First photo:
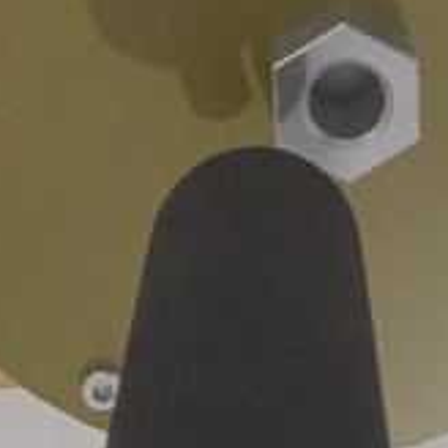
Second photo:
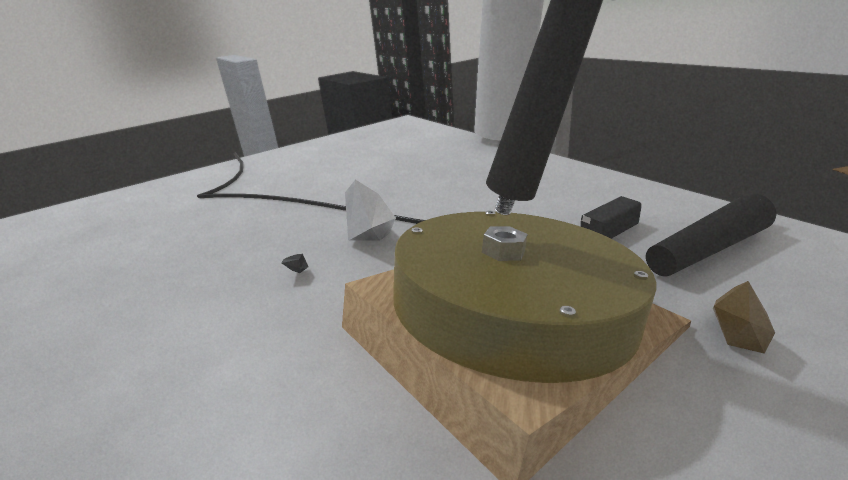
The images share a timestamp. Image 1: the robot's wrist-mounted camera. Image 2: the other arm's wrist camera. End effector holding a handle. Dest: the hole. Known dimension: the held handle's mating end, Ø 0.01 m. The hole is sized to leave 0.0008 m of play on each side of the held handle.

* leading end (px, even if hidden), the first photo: [256, 232]
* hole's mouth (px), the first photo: [347, 104]
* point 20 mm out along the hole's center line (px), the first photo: [358, 157]
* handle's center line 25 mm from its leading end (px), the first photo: [254, 274]
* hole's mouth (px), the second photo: [505, 233]
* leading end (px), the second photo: [502, 211]
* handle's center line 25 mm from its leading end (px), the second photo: [516, 172]
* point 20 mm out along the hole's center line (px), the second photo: [510, 198]
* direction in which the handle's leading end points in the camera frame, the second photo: [-0.21, 0.82, 0.54]
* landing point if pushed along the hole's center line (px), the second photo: [501, 219]
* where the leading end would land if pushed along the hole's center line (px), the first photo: [255, 216]

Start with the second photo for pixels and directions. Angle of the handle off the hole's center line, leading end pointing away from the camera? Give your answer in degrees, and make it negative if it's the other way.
+8

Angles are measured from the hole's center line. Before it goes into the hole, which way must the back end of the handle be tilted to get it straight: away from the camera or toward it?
The back end must be tilted 8° away from the camera.

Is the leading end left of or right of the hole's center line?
left

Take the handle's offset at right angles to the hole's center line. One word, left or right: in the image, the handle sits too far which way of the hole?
left

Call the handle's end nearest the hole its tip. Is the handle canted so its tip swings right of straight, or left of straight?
Left

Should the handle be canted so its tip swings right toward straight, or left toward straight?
Right

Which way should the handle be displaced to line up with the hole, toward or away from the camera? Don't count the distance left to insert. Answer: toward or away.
toward

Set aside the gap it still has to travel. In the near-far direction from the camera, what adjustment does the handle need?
Move it nearer the camera.
